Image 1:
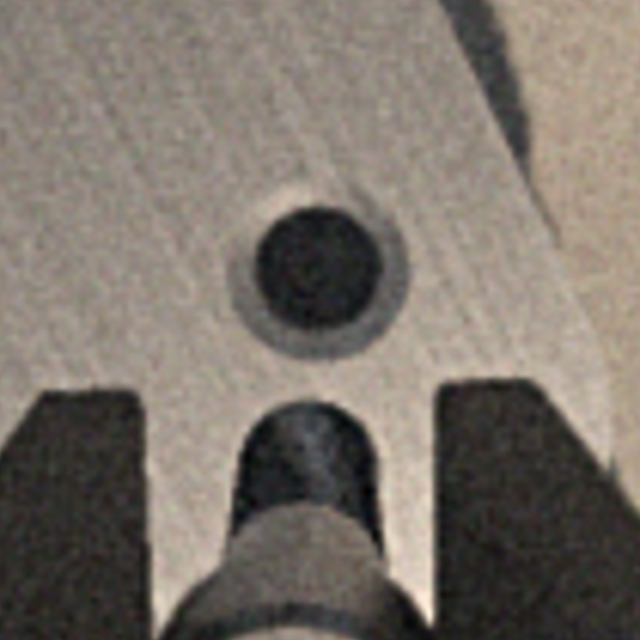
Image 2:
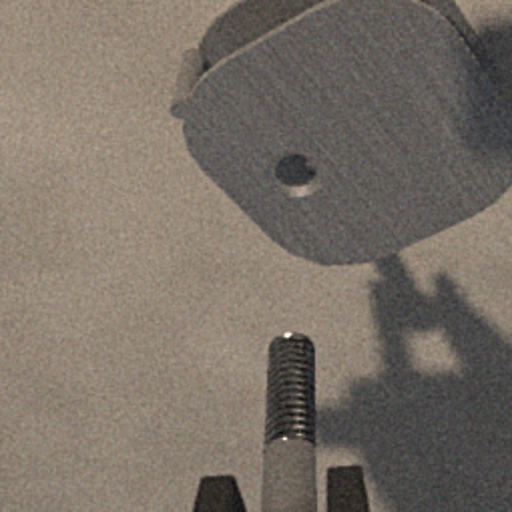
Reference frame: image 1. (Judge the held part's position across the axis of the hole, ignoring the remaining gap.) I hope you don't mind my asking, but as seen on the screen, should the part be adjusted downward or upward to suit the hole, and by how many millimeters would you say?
Upward, 1.5 mm

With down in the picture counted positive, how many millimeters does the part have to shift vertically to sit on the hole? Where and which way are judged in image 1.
-1.5 mm

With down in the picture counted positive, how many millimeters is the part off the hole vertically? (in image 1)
1.5 mm
